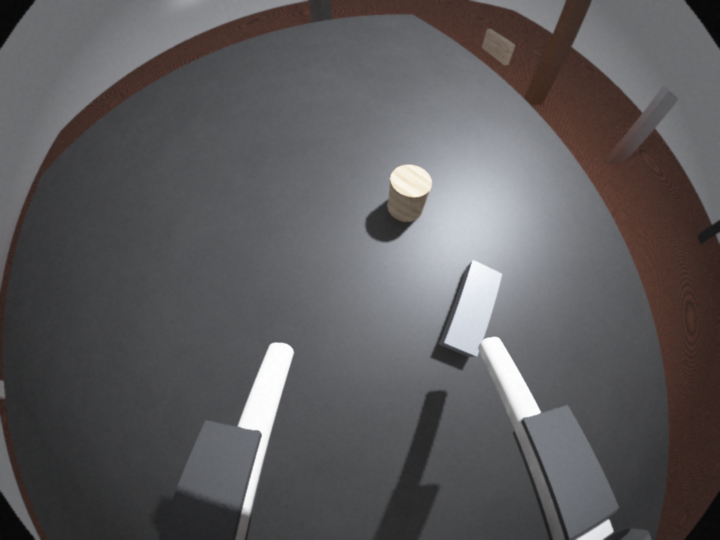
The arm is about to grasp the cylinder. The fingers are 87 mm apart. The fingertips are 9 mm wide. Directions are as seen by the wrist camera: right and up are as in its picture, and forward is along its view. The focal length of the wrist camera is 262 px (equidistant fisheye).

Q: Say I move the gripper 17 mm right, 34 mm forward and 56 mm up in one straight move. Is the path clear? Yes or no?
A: Yes

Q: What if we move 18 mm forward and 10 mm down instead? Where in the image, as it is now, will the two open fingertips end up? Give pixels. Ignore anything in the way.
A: (302, 357) and (463, 353)
